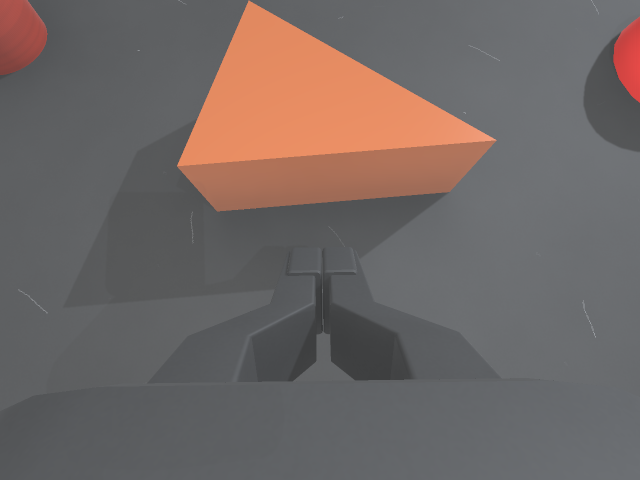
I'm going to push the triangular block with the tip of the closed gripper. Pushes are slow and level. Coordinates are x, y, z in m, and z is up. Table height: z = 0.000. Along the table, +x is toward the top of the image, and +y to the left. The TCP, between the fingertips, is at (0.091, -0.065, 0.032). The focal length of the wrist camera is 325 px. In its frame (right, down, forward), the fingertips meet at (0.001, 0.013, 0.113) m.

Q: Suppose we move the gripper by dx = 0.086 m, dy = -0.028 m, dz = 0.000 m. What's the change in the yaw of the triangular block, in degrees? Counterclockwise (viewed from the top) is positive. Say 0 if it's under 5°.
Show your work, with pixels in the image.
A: The push goes from (322, 277) to (388, 72).
In the image, it goes mostly up.
The center of mass is at (307, 132). Projected to the push's height, it's at (306, 117).
The push's line passes right of the center of mass.
Pushing up, right of the center of mass, turns it counterclockwise.
Answer: 48
